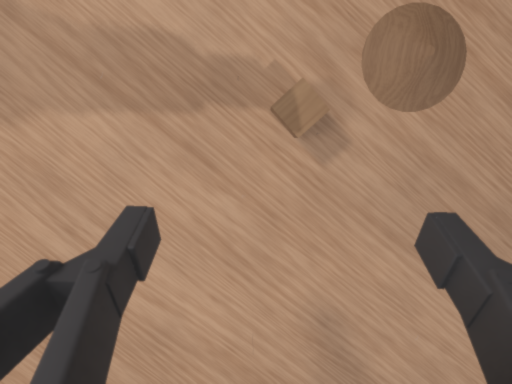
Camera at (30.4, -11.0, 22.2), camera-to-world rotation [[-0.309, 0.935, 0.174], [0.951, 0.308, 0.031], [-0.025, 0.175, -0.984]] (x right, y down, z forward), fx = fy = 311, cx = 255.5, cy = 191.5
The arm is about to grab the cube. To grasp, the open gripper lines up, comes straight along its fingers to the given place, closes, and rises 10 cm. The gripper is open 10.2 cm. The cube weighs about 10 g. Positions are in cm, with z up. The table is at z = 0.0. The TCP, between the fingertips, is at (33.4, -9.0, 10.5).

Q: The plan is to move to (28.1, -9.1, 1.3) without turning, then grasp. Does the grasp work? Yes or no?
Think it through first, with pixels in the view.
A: Open fingertips: (224, 110) and (381, 112)
Their height above the table: 1.3 cm
Way in: clear.
The fingers overlap it by 1.8 cm from their tips.
Width at the pads: 3.5 cm
Once gripped, the pads press on it head-on.
Weight: about 10 g
Center of mass: (298, 109)
The pads can hold that.
Answer: Yes
